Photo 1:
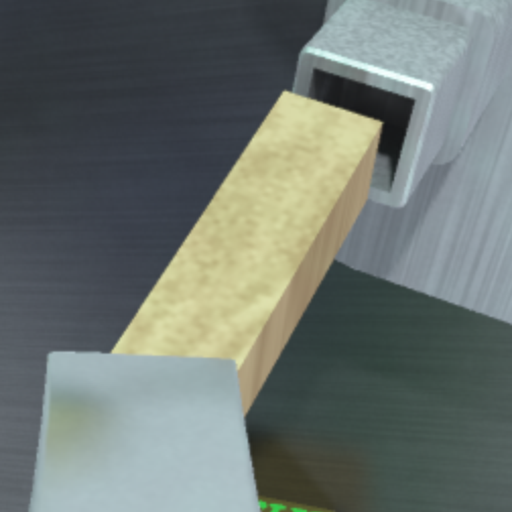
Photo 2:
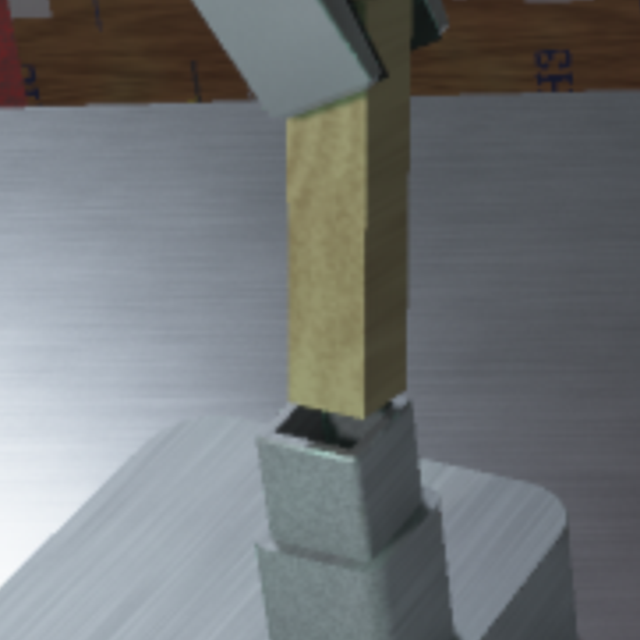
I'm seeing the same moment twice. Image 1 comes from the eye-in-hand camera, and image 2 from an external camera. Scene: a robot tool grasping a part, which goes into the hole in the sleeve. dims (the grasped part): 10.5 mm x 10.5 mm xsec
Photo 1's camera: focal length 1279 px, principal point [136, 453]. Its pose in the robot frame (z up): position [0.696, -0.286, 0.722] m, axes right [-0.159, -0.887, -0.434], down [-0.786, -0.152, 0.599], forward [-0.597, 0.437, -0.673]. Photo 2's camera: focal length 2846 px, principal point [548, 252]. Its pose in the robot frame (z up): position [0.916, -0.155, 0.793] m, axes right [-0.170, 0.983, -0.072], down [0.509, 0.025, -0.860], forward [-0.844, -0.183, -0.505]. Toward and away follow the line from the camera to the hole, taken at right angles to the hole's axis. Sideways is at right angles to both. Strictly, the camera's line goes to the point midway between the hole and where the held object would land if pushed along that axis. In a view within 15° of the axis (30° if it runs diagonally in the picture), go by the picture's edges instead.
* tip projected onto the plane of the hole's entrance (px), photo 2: [349, 415]
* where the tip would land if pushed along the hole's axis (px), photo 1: [335, 134]
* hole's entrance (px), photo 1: [352, 131]
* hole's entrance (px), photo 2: [334, 416]
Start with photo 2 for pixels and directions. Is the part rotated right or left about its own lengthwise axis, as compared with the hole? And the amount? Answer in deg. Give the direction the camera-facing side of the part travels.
0°
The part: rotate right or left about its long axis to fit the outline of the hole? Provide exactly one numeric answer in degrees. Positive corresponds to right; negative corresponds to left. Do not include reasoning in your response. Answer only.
0
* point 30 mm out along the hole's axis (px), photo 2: [305, 200]
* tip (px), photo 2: [347, 396]
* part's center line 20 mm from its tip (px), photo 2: [348, 238]
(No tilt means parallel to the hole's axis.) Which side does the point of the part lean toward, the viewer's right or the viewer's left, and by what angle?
The viewer's left, 7°
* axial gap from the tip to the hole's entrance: 2.8 mm
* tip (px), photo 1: [326, 146]
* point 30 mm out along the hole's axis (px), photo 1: [242, 279]
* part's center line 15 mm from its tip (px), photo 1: [268, 242]
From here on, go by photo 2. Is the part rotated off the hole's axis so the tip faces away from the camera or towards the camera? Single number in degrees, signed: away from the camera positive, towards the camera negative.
-10
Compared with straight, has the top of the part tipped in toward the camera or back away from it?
It has tipped 10 degrees back away from the camera.
